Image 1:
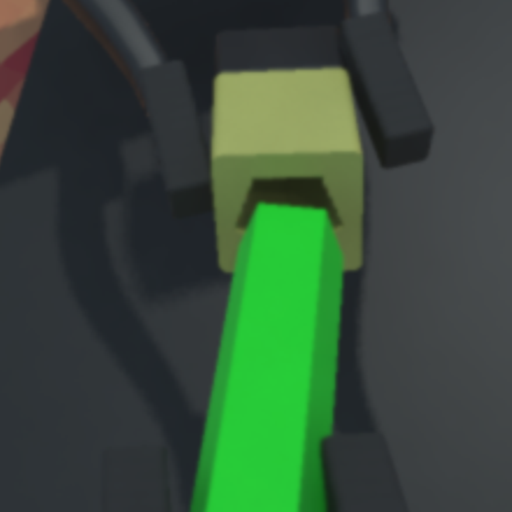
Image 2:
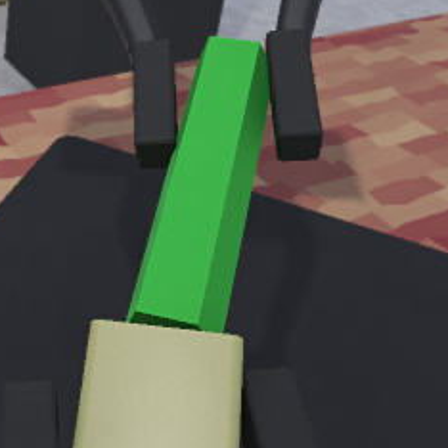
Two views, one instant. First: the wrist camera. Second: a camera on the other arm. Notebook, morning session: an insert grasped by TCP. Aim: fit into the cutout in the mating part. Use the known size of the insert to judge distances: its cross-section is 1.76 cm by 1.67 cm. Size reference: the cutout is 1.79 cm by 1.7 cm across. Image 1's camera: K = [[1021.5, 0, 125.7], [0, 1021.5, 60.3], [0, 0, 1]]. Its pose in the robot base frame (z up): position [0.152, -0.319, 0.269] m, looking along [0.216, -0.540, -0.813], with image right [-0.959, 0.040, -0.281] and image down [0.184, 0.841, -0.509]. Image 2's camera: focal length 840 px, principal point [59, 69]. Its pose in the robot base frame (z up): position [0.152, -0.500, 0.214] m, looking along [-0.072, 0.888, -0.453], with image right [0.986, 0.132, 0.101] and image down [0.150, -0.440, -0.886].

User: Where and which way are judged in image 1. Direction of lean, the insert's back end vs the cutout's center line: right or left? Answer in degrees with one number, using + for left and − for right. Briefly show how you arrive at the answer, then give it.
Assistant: Tip at [290, 239]
30 mm back along its center line: [272, 387]
If it were straight, that would be at [300, 378]
The difference has a component of 28.6 px left
At about 7.04 px/mm, that's 28.6 / 7.04 = 4.1 mm
Its back end leans asin(4.1 / 30) = 8° that way, so its tip points right
Answer: 8
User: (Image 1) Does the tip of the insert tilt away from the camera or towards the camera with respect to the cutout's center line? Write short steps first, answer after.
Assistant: If it were straight, the insert would be seen about 41° from end-on
It's seen about 45° from end-on
Its back end leans 45 - 41 = 4° away from the camera, so its tip points towards the camera
Answer: Towards
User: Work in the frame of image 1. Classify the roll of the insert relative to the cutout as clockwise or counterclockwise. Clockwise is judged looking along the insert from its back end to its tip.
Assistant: Clockwise
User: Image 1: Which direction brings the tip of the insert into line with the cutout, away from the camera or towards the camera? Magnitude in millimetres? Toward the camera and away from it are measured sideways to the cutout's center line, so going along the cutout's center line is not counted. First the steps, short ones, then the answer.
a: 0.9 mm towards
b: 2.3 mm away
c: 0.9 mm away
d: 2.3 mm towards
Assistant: Image 1: tip at [290, 239], cutout at [288, 214]
Image 2: tip at [168, 336], cutout at [168, 353]
Let g be the gap along the axis, d the offset away from image 1's camera, and s the offset to the right in image 1
s ≈ 0.2 mm
In image 1 it looks 4.2 mm out along the axis: 0.63 g + 0.77 d = 4.2
In image 2 it looks 2.9 mm out along the axis: 0.95 g - 0.31 d - 0.01 s = 2.9
Solving: g = 3.8 mm, d = 2.3 mm
Answer: d
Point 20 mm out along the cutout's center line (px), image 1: [293, 298]
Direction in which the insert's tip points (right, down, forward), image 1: [0.22, -0.57, 0.79]
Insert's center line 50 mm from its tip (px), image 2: [221, 118]
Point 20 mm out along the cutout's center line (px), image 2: [177, 247]
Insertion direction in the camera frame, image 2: [-0.16, 0.80, -0.58]
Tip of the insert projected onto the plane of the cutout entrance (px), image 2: [167, 357]
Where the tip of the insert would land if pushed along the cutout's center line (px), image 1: [290, 224]
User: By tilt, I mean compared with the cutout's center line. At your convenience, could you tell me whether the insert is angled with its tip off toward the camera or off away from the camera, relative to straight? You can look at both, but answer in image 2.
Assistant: Toward
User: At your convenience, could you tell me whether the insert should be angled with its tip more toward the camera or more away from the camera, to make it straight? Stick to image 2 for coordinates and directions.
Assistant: Away
